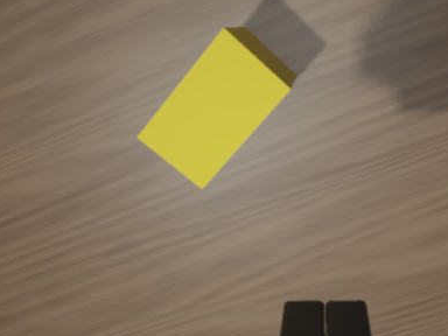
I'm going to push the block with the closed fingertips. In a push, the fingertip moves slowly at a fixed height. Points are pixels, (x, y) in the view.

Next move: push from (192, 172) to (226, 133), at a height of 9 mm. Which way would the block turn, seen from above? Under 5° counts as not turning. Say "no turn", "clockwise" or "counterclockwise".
counterclockwise
